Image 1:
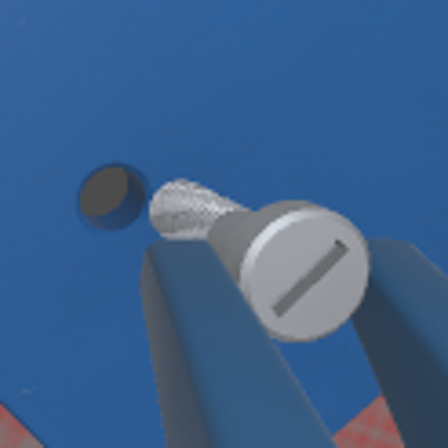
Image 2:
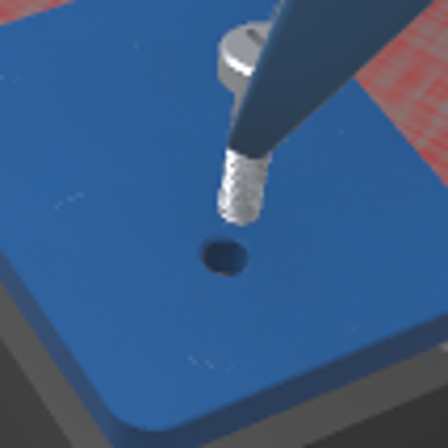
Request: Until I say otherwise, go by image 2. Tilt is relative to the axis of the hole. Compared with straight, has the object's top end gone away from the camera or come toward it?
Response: Away
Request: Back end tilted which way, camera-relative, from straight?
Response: Away from the camera.
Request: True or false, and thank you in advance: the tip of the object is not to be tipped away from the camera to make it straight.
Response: False
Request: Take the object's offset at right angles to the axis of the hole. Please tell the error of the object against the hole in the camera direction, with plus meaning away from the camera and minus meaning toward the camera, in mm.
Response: +5.3 mm
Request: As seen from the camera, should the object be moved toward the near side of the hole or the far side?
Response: near
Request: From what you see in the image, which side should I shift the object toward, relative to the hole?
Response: The left
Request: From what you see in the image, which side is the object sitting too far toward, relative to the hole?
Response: The right
